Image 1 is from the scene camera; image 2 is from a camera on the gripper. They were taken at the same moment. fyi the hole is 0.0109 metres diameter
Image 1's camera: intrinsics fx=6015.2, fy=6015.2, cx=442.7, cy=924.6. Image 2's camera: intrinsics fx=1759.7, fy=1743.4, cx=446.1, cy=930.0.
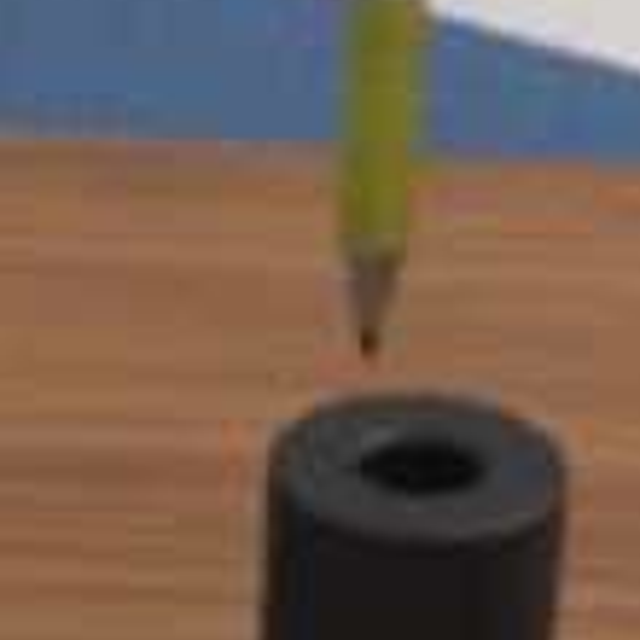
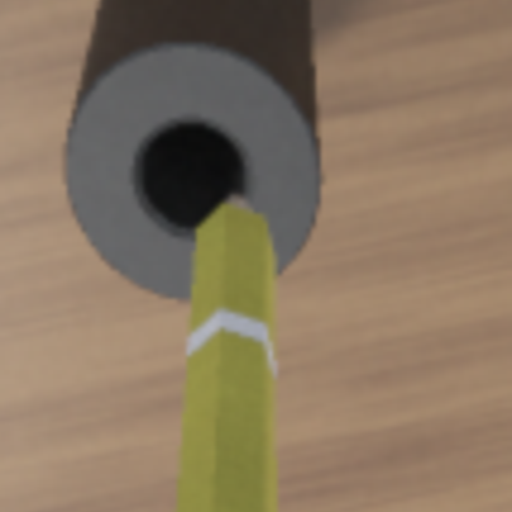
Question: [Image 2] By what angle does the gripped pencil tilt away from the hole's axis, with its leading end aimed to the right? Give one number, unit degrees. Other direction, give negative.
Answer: 0
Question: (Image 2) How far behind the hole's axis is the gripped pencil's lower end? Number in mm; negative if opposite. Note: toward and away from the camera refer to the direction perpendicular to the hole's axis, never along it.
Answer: -2.6
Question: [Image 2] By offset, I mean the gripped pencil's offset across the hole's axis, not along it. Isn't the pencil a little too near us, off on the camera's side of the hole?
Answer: Yes
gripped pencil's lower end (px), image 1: (367, 358)
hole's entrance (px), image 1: (419, 461)
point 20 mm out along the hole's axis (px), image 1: (432, 253)
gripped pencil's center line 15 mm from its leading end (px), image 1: (377, 199)
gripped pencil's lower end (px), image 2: (237, 196)
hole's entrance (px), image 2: (193, 180)
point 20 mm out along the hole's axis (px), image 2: (187, 256)
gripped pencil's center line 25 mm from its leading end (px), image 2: (233, 301)
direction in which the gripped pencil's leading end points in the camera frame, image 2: [-0.08, -0.68, 0.73]
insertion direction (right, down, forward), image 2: [-0.08, -0.68, 0.73]
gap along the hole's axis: 10.2 mm
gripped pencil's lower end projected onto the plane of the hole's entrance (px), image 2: (238, 159)
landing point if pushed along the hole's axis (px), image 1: (361, 464)
